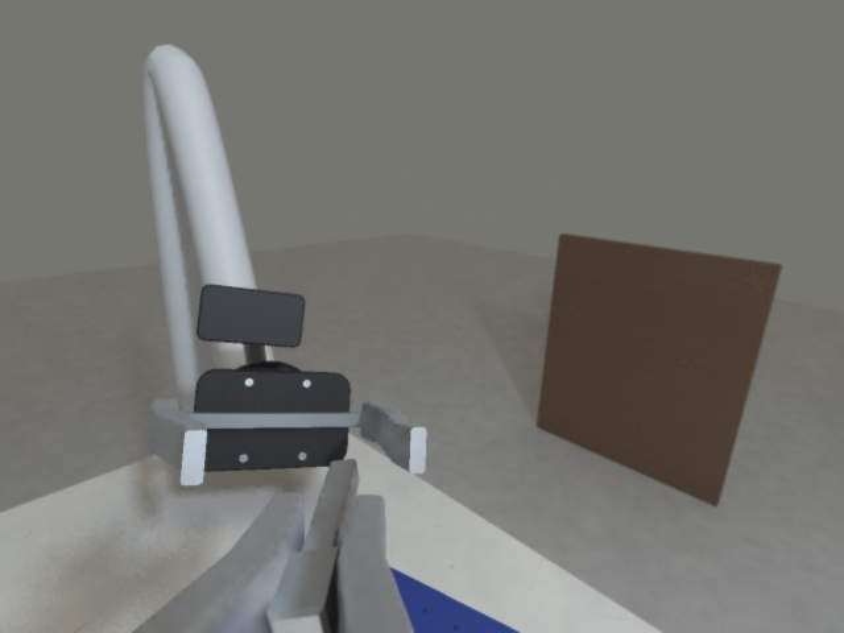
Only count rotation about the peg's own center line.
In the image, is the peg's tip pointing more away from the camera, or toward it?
away

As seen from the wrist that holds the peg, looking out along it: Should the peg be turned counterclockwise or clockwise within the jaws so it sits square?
clockwise
